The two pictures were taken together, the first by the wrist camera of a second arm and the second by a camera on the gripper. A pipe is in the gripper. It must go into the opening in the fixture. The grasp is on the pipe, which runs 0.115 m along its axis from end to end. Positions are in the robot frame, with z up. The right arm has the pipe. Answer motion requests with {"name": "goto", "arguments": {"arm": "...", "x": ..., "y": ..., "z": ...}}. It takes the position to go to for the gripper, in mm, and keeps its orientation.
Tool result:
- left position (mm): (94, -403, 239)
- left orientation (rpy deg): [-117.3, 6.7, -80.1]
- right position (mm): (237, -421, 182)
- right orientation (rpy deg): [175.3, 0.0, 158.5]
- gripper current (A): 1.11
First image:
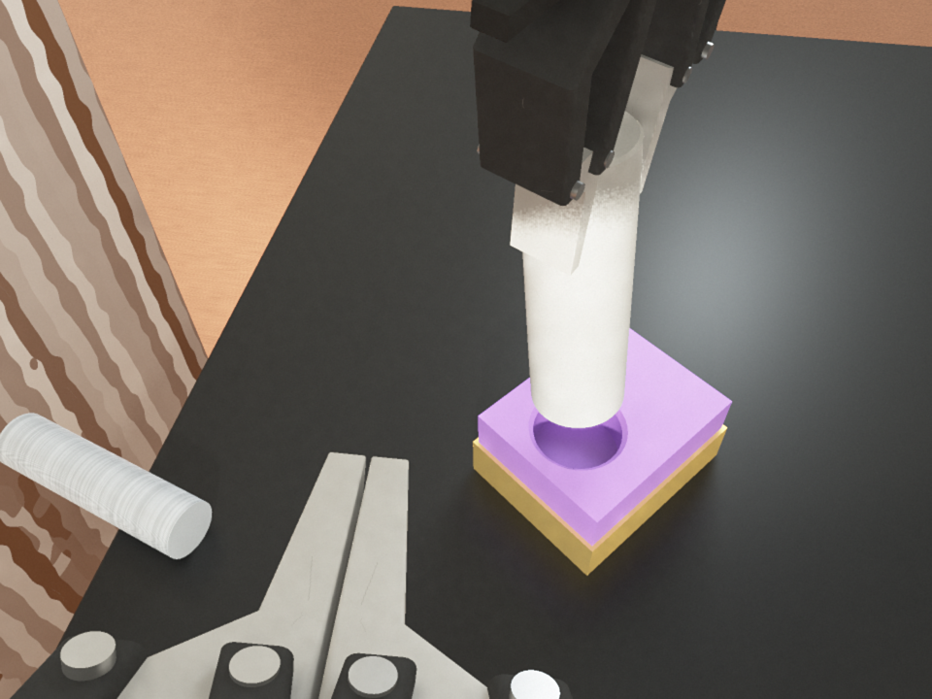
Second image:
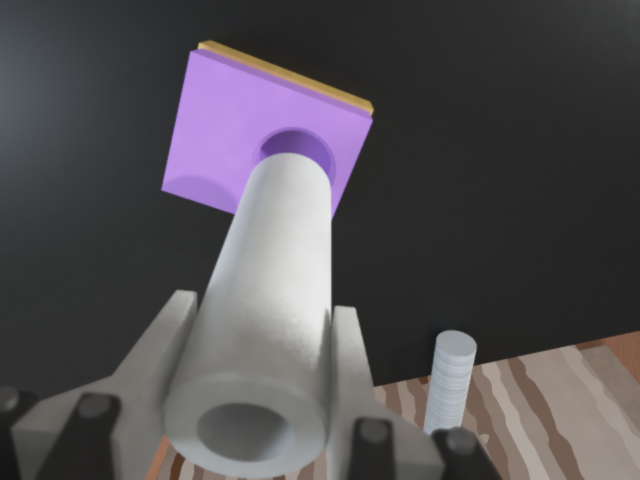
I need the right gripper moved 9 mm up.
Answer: {"name": "goto", "arguments": {"arm": "right", "x": 237, "y": -421, "z": 191}}
